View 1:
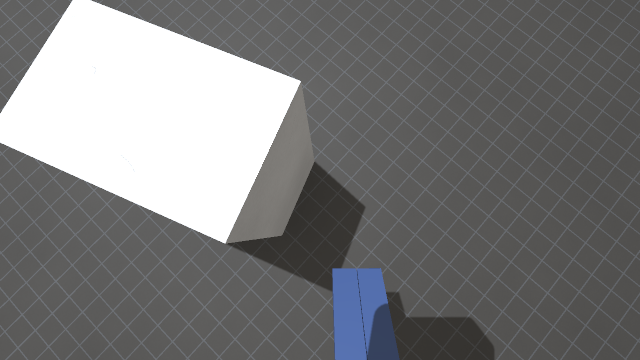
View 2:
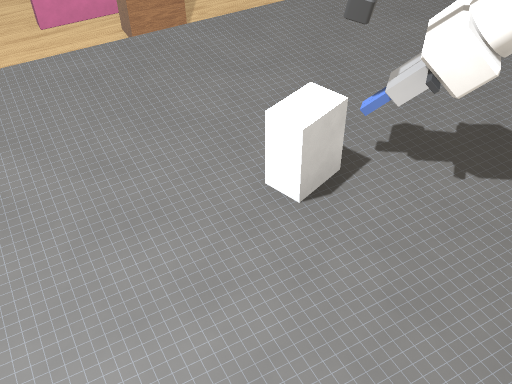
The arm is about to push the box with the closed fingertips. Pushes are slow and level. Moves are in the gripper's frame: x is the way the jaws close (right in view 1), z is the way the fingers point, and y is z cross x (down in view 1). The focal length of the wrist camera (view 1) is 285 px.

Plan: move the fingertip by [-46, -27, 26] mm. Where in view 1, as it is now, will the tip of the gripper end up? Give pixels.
[227, 170]

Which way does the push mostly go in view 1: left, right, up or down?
left

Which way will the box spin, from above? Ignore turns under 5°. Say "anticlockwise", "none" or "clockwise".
none
